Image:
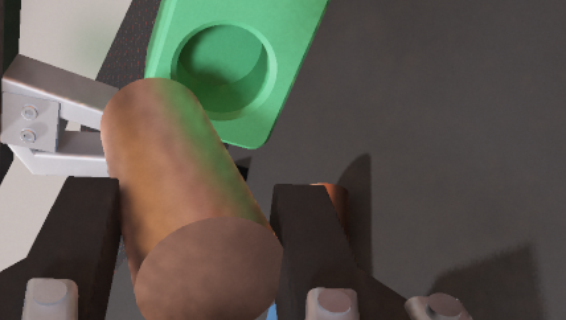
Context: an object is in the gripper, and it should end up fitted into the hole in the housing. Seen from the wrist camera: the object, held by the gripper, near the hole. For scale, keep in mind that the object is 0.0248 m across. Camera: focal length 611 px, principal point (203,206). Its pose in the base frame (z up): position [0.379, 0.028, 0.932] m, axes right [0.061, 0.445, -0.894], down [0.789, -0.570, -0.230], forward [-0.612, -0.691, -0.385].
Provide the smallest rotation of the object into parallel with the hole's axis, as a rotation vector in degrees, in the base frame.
[3, -9, -6]
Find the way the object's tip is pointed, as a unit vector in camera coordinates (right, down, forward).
[-0.23, -0.53, 0.81]
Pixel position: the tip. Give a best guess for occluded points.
(153,127)
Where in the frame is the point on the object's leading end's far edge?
(157,173)
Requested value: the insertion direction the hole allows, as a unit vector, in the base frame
[-0.96, -0.25, -0.15]
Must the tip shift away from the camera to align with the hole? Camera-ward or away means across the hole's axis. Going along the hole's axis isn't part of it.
No
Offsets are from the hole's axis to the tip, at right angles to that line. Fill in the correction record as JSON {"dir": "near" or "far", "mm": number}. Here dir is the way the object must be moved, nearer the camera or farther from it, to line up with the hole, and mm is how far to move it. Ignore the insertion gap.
{"dir": "near", "mm": 1.8}
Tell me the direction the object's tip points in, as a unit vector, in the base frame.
[-0.93, -0.36, 0.02]
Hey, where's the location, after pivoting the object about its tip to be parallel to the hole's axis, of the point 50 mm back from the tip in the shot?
(144,268)
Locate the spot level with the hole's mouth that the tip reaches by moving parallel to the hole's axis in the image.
(156,82)
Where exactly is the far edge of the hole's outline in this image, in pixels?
(224,115)
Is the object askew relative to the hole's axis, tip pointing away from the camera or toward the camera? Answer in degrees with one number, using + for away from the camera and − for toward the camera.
2
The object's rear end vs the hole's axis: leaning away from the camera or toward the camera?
Toward
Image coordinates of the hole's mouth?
(223,73)
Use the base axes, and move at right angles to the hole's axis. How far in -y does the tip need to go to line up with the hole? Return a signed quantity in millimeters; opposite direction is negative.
-9.9
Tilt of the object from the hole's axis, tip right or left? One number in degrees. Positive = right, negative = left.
-11
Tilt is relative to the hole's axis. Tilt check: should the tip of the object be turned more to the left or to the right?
right
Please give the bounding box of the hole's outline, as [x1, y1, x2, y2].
[176, 26, 270, 115]
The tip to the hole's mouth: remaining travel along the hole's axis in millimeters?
26.0 mm
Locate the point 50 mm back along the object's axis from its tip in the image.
(202,254)
